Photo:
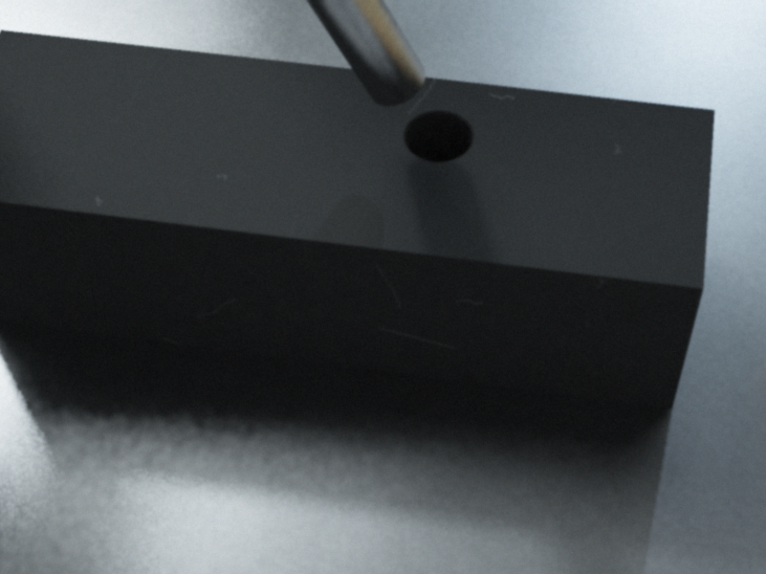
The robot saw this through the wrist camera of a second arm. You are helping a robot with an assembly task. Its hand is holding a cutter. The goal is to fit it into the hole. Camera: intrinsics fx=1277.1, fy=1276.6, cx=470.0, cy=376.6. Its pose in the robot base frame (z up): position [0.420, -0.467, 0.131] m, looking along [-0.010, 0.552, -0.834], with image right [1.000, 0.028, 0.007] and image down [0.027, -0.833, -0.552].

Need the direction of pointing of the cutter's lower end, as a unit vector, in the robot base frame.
[0.36, 0.09, -0.93]

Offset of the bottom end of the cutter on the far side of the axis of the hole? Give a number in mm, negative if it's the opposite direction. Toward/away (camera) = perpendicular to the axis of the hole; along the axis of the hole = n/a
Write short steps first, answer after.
Lower end at (399, 85), hole at (438, 136)
Gap along the axis ≈ 7.4 mm
Pushed straight in, it lands at (402, 133)
Its miss has a component of 3.5 px further from the camera
Scale that way ≈ 6.32 px/mm
Offset = 3.5 / 6.32 = 0.6 mm
Answer: 0.6

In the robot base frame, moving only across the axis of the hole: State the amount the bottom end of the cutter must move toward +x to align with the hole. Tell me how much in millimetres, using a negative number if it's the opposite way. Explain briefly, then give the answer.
Move to the right ≈ 4.2 mm, along [1.00, 0.08, 0.00]
Move further from the camera ≈ -0.6 mm, along [-0.08, 1.00, 0.00]
x: 4.2 × 1.0 + -0.6 × -0.08 = 4.2 mm
Answer: 4.2

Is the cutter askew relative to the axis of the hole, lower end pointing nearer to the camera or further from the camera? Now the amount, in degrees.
4 deg further

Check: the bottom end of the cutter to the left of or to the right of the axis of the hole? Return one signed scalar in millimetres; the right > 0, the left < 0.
-4.2

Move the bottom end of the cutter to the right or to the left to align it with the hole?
Right

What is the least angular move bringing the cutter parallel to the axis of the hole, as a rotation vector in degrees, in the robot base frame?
[-5, 21, 0]

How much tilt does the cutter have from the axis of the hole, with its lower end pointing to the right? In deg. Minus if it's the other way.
22

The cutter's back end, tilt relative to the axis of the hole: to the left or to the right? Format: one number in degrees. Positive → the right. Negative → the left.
-22
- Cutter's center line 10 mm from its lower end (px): (361, 24)
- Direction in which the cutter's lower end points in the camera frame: [0.36, 0.45, 0.82]
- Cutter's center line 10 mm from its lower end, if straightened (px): (395, 14)
